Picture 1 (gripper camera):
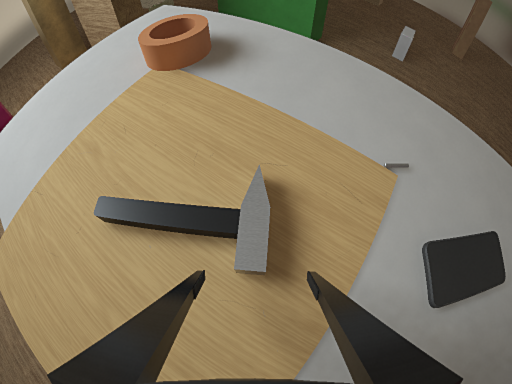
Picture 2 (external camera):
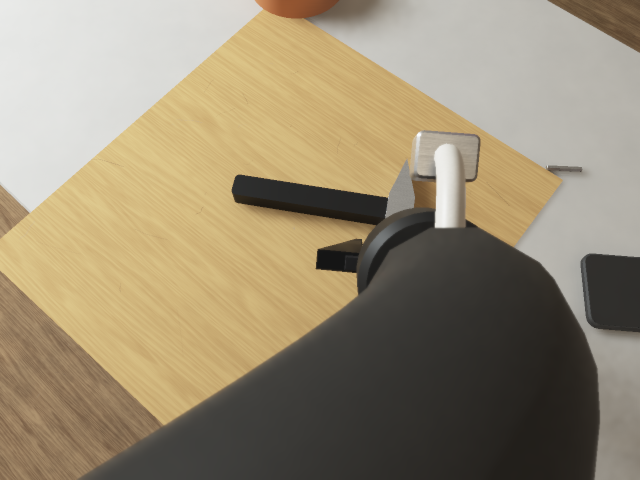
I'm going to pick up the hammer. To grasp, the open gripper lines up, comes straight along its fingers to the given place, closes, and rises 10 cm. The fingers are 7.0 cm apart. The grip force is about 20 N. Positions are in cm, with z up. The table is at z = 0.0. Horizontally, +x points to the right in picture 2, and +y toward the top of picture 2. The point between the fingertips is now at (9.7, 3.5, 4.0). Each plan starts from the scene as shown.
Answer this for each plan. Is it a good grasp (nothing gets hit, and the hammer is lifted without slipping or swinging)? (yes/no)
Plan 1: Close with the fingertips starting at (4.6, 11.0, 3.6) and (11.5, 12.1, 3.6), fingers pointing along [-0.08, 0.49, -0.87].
no
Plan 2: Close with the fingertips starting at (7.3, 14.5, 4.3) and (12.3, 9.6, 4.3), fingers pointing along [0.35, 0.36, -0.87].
no
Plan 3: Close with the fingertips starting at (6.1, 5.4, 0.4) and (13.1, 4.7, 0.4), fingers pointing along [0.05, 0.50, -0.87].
yes
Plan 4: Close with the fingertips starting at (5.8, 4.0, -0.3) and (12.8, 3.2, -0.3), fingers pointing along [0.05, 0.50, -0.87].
no
